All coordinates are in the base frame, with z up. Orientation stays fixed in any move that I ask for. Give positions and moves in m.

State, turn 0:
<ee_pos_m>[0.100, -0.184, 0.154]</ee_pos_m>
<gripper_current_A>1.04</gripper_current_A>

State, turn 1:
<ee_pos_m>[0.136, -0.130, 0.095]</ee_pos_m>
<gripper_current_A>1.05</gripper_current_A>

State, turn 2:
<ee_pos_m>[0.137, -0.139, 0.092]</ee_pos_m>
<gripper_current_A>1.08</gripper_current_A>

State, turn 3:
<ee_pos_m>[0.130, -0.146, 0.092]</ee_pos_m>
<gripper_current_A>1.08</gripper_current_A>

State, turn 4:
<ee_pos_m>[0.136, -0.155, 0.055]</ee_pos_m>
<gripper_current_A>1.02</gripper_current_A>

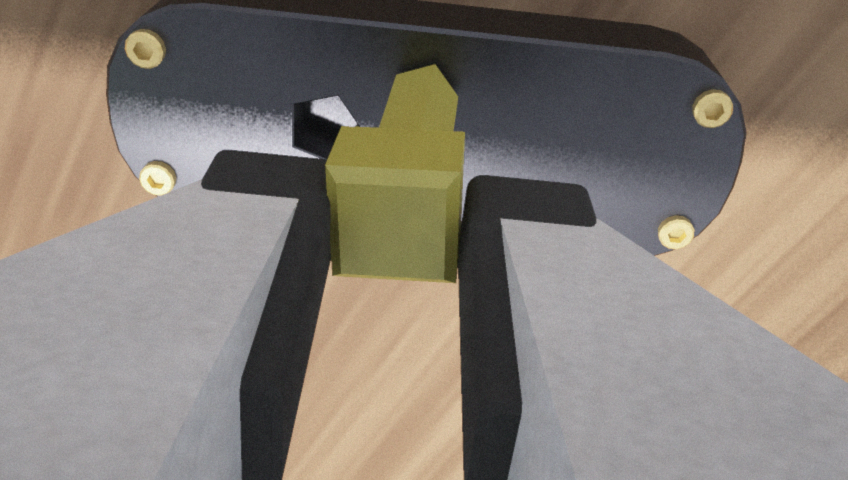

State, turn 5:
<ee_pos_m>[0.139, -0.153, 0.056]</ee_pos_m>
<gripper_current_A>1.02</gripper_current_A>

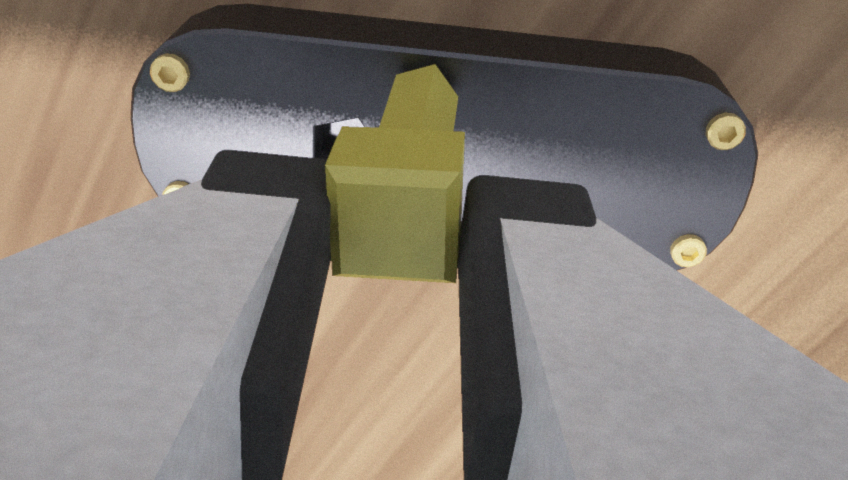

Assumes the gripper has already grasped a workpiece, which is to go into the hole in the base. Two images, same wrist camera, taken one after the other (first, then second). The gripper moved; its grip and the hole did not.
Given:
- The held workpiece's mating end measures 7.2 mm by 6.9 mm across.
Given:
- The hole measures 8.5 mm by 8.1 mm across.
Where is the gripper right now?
[0.139, -0.153, 0.056]

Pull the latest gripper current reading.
1.02 A
